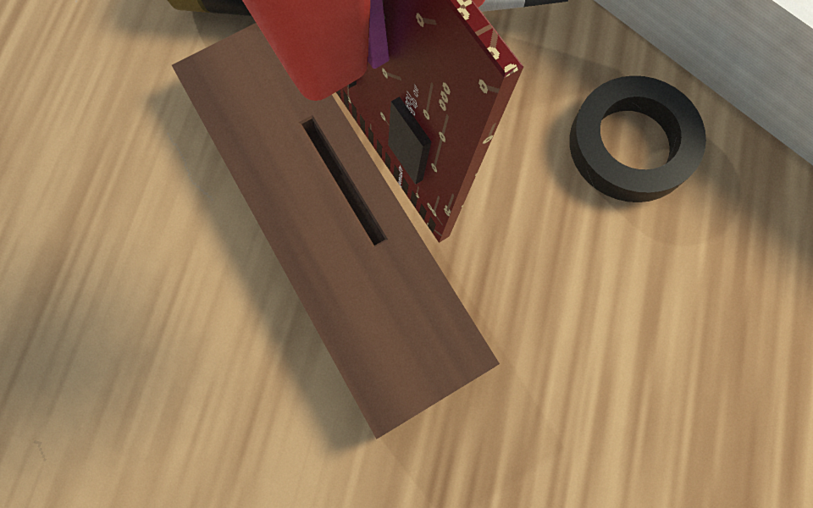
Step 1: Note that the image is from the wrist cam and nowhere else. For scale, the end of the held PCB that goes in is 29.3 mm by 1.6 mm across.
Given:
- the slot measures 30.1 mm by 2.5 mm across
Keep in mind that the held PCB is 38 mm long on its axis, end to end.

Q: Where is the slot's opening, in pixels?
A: [341, 179]

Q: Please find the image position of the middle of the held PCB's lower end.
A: [381, 149]

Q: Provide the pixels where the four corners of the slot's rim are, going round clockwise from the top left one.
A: [301, 123], [311, 117], [385, 238], [374, 245]

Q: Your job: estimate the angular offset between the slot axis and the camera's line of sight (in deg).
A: 24°

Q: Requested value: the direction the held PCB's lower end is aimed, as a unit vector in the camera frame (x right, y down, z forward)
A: [-0.06, 0.27, 0.96]

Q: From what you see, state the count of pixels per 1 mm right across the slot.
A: 5.1

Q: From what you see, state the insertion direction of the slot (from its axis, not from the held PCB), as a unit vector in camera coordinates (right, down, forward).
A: [0.02, 0.27, 0.96]

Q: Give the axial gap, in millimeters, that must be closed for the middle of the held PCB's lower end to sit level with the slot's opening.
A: 37.7 mm

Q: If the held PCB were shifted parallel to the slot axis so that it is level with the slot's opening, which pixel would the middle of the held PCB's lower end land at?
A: [392, 234]

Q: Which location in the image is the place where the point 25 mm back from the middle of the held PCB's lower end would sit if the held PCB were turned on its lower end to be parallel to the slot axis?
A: [365, 28]

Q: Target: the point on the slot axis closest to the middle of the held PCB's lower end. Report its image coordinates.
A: [308, 72]

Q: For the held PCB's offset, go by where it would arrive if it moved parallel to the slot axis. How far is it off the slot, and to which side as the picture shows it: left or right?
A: 7.2 mm to the right

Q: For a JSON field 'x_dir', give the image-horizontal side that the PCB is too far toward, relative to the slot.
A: right

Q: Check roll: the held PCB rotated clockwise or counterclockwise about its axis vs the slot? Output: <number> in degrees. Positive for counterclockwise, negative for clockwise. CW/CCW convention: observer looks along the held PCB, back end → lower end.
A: 3

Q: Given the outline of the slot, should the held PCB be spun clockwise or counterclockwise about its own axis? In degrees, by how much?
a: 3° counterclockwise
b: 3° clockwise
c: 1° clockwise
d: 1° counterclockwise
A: b

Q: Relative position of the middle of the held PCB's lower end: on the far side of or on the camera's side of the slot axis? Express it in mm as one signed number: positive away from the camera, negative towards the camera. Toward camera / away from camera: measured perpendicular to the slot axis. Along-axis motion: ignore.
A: -13.6

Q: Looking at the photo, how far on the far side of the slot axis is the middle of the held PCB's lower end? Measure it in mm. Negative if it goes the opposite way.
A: -13.6

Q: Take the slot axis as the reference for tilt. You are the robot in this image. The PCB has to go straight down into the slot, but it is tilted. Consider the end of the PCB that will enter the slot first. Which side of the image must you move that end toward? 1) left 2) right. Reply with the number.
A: 2

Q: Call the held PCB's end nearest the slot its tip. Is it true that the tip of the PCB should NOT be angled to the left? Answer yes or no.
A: yes

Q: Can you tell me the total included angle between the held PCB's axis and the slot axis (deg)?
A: 4°
